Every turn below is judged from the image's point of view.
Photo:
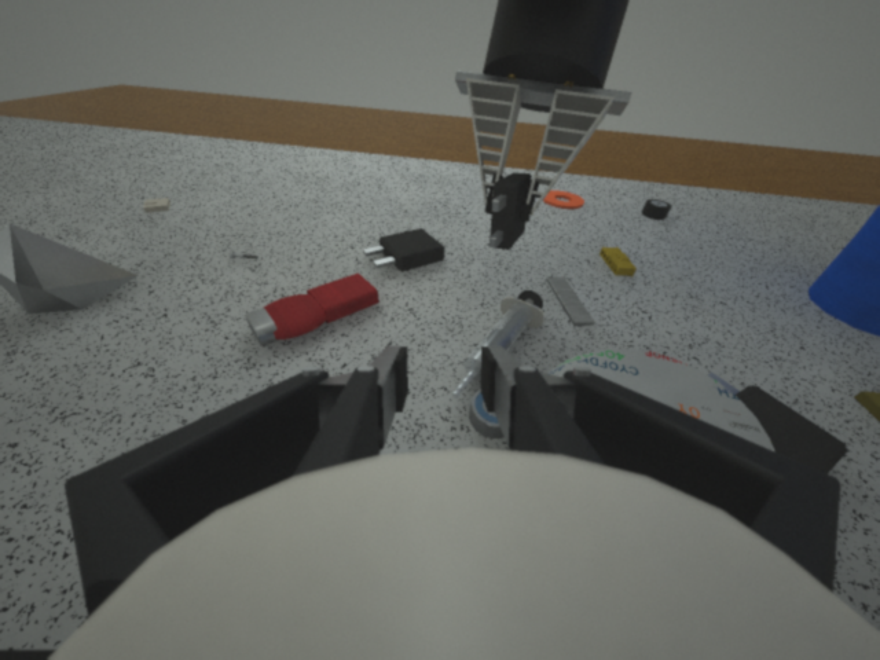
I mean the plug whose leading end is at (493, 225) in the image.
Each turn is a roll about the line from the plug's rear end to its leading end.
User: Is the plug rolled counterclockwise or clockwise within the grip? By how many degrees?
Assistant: 7° counterclockwise
